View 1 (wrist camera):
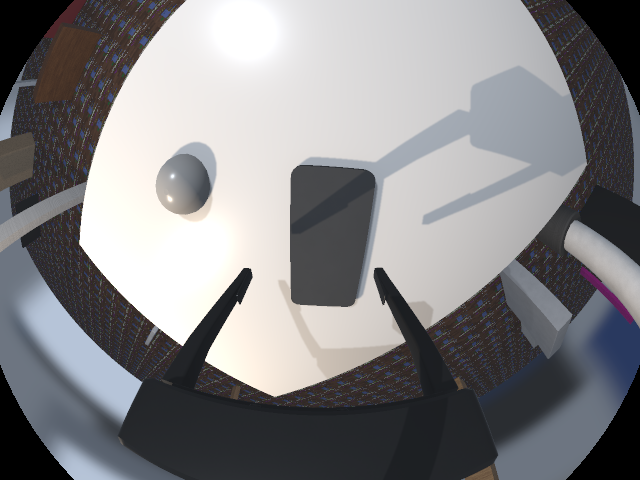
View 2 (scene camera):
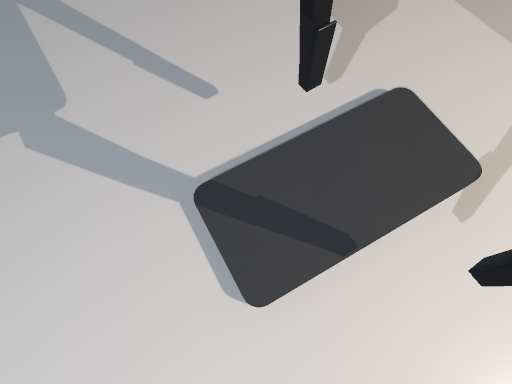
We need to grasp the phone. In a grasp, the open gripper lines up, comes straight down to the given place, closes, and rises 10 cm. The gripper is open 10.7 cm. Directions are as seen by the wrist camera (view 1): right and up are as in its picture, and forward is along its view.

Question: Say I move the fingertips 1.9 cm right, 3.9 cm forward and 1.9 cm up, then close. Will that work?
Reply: Yes.
